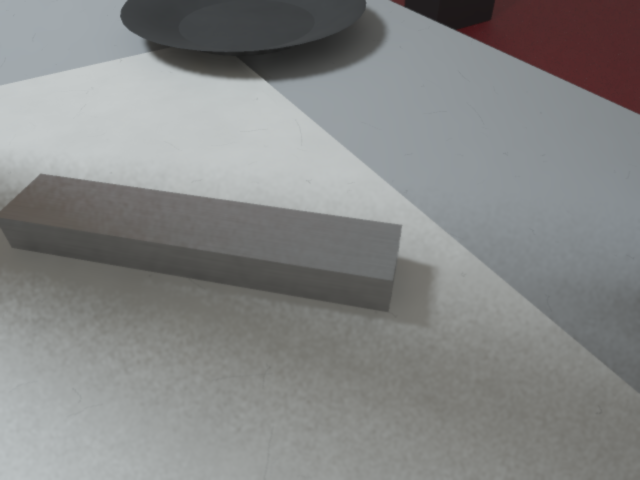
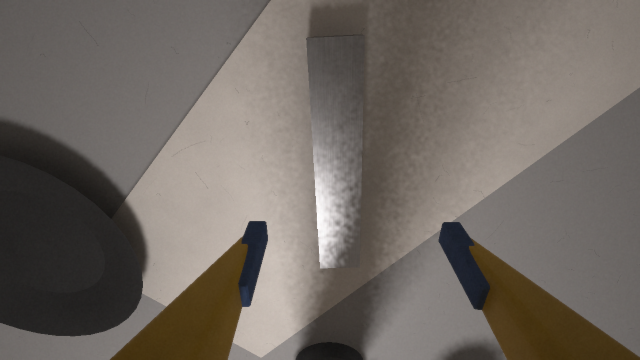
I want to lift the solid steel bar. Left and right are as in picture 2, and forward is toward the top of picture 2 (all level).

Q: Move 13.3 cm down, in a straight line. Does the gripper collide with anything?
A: No
